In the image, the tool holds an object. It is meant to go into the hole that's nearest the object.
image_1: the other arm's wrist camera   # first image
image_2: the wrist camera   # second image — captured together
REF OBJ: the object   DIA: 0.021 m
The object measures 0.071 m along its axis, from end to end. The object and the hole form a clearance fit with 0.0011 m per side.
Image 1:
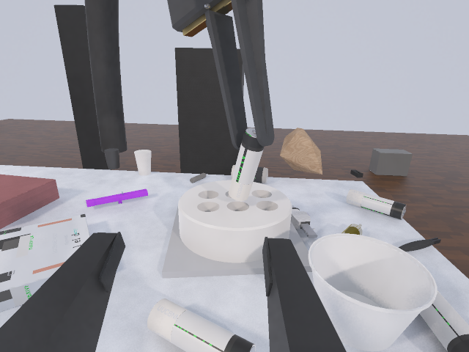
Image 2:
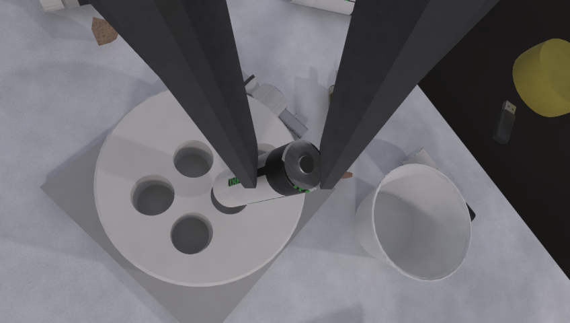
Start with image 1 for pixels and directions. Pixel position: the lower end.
(238, 194)
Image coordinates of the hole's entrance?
(238, 206)
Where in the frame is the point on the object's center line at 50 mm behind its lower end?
(250, 152)
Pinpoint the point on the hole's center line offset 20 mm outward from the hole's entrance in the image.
(238, 188)
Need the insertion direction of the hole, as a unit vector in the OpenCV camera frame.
[-0.02, 0.94, 0.34]
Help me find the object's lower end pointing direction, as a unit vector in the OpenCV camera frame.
[-0.22, 0.82, 0.53]
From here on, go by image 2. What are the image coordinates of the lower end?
(230, 188)
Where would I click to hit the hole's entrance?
(230, 194)
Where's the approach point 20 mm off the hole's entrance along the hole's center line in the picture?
(235, 188)
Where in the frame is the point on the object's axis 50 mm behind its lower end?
(277, 173)
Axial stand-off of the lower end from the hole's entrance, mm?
11.8 mm
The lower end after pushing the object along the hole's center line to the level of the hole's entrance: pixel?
(227, 192)
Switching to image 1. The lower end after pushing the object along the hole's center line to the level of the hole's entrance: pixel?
(237, 205)
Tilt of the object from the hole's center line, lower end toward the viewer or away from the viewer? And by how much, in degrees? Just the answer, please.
away, 12 deg
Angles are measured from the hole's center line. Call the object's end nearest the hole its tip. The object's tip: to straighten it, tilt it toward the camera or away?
Toward, by 12°.
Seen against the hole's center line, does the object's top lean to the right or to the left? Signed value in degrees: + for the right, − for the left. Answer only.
12
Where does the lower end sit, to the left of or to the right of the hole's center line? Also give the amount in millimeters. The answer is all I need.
left, 0.2 mm
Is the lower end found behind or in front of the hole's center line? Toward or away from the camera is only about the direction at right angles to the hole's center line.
behind
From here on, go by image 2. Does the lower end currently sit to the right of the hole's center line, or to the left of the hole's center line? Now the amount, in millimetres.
left, 1.6 mm
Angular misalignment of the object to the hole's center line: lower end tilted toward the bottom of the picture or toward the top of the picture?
up
